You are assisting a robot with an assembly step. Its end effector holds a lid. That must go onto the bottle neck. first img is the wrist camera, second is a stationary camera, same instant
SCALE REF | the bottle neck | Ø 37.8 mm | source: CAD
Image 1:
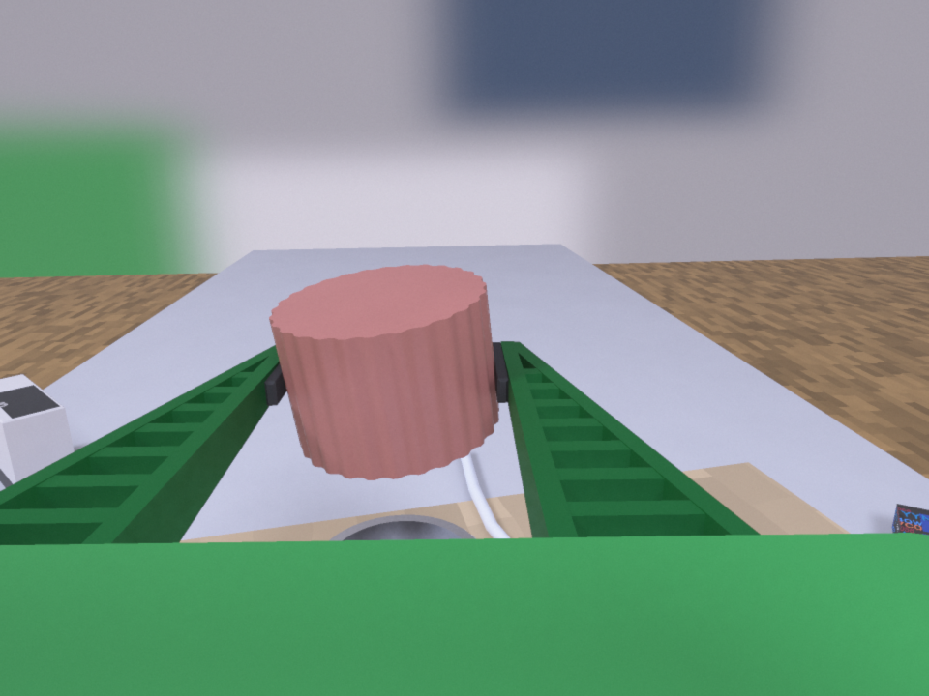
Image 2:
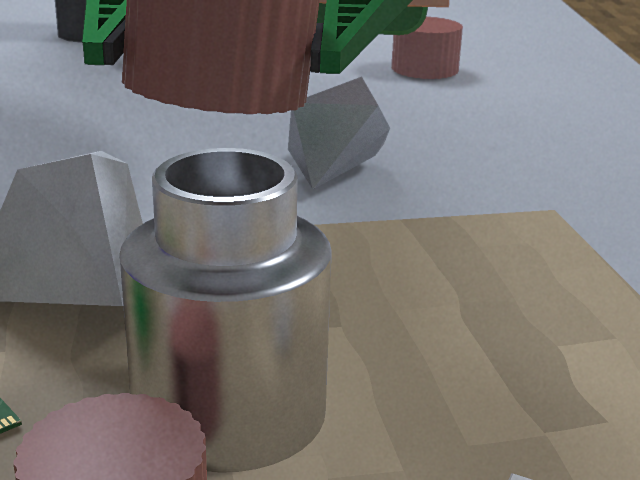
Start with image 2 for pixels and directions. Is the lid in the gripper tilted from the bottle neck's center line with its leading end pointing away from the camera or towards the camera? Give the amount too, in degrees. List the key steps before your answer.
Leading end at (215, 90)
20 mm back along its center line: (223, 4)
If it were straight, that would be at (213, 5)
The difference has a component of 1.8 px away from the camera
At about 0.99 px/mm, that's 1.8 / 0.99 = 1.8 mm
Its rear end leans asin(1.8 / 20) = 5° that way, so its leading end points towards the camera
=> 5° towards

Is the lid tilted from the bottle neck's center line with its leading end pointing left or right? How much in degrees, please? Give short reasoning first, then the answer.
Leading end at (215, 90)
20 mm back along its center line: (223, 4)
If it were straight, that would be at (213, 5)
The difference has a component of 10.3 px right
At about 4.42 px/mm, that's 10.3 / 4.42 = 2.3 mm
Its rear end leans asin(2.3 / 20) = 7° that way, so its leading end points left
=> 7° left

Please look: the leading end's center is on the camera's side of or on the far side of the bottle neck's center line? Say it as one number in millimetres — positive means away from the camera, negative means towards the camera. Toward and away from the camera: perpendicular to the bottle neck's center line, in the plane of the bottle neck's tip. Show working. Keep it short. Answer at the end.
Image 2: leading end at (215, 90), bottle neck at (225, 173)
Image 1: leading end at (400, 421), bottle neck at (399, 561)
Let g be the gap along the axis, d the offset away from image 2's camera, and s the offset to the right in image 2
s ≈ -2.0 mm
In image 2 it looks 19.5 mm out along the axis: 0.92 g + 0.38 d = 19.5
In image 1 it looks 28.9 mm out along the axis: 0.82 g - 0.58 d - 0.01 s = 28.9
Solving: g = 26.4 mm, d = -12.5 mm
=> -12.5

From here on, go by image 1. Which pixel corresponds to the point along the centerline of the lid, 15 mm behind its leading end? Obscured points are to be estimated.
(389, 359)

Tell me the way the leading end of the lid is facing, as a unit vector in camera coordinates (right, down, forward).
[0.11, 0.91, 0.40]

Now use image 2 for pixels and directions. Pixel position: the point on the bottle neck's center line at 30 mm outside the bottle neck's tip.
(223, 60)

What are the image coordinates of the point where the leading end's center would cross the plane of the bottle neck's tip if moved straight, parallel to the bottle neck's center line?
(217, 192)

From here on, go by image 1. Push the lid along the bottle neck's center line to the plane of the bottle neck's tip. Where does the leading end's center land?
(405, 526)
